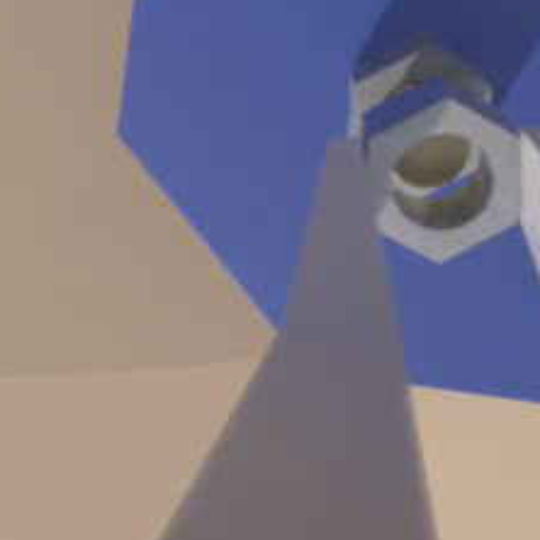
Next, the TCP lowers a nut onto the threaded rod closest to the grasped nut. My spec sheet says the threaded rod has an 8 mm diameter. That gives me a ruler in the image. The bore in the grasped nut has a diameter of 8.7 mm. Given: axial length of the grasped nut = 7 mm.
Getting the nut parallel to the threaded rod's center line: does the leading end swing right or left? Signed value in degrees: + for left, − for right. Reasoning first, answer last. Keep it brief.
Leading end at [431, 152]
10 mm back along its center line: [449, 197]
If it were straight, that would be at [443, 192]
The difference has a component of 4.6 px right
At about 12.46 px/mm, that's 4.6 / 12.46 = 0.4 mm
Its back end leans asin(0.4 / 10) = 2° that way, so its leading end points left
So: -2
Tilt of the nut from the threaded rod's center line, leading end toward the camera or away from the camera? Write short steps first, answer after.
Leading end at [431, 152]
10 mm back along its center line: [449, 197]
If it were straight, that would be at [443, 192]
The difference has a component of 7.5 px away from the camera
At about 11.71 px/mm, that's 7.5 / 11.71 = 0.6 mm
Its back end leans asin(0.6 / 10) = 3° that way, so its leading end points toward the camera
So: toward
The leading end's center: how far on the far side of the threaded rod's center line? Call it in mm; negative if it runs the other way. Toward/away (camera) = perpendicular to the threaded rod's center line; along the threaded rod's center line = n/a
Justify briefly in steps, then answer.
Leading end at [431, 152], threaded rod at [428, 149]
Gap along the axis ≈ 0.7 mm
Pushed straight on, it lands at [430, 149]
Its miss has a component of 1.4 px away from the camera
Scale that way ≈ 10.75 px/mm
Offset = 1.4 / 10.75 = 0.1 mm
So: 0.1
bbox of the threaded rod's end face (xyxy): [385, 107, 471, 189]
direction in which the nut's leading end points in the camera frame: [-0.07, -0.28, 0.96]
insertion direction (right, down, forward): [-0.02, -0.23, 0.97]
